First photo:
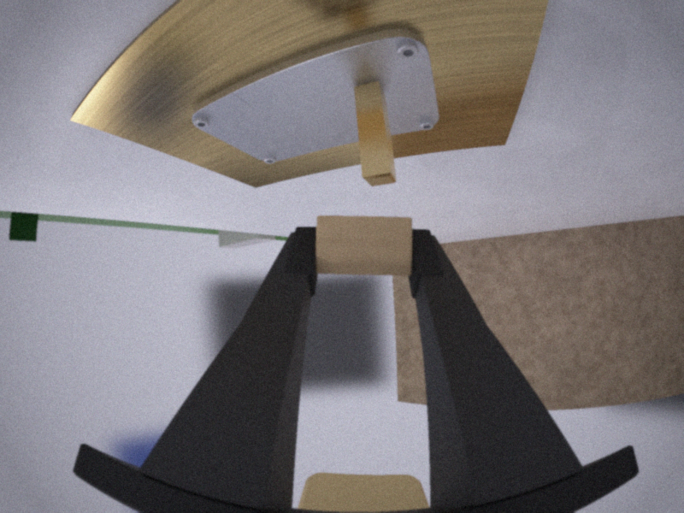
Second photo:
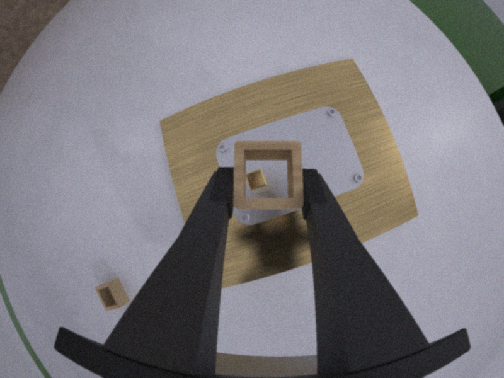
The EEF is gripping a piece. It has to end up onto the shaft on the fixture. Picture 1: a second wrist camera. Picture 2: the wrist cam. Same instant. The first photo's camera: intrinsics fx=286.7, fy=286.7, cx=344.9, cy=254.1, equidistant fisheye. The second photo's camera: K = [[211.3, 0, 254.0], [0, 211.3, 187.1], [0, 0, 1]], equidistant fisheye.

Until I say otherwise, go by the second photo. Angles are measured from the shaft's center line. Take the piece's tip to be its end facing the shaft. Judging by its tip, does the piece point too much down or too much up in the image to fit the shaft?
down
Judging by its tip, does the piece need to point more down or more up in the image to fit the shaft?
up
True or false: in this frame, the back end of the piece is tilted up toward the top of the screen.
True
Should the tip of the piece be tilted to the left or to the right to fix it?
The tip should be tilted to the right.
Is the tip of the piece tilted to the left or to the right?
The tip is tilted to the left.
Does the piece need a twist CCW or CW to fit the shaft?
It needs an 18.1° twist CCW.
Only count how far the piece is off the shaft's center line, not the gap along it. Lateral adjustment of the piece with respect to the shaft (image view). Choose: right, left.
Left
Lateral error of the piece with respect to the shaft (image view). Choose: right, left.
Right
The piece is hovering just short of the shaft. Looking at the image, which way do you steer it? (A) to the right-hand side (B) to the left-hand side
B
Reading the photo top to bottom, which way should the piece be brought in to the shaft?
Toward the top
